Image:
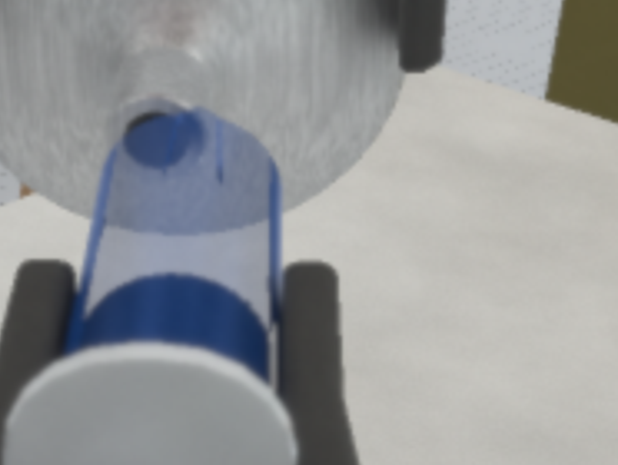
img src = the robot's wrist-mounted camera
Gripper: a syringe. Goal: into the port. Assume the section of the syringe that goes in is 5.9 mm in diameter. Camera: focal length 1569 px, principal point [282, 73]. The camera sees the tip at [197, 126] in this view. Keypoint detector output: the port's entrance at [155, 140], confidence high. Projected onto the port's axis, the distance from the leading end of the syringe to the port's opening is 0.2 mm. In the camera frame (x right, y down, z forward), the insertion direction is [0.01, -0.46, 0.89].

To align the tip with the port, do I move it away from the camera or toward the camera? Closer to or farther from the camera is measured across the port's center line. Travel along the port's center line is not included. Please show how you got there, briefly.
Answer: Tip at [197, 126], port at [155, 140]
Gap along the axis ≈ 0.2 mm
Pushed straight in, it lands at [197, 126]
Its miss has a component of 19.8 px toward the camera
Scale that way ≈ 8.37 px/mm
Offset = 19.8 / 8.37 = 2.4 mm
Answer: Away
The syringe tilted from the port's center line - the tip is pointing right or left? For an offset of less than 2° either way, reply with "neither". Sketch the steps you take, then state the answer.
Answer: Tip at [197, 126]
50 mm back along its center line: [164, 454]
If it were straight, that would be at [161, 454]
The difference has a component of 2.7 px right
At about 13.34 px/mm, that's 2.7 / 13.34 = 0.2 mm
Its back end leans asin(0.2 / 50) = 0° that way
Answer: neither
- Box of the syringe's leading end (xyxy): [175, 107, 220, 146]
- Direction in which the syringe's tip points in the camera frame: [0.00, -0.46, 0.89]
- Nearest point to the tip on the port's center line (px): [155, 141]
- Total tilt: 0°
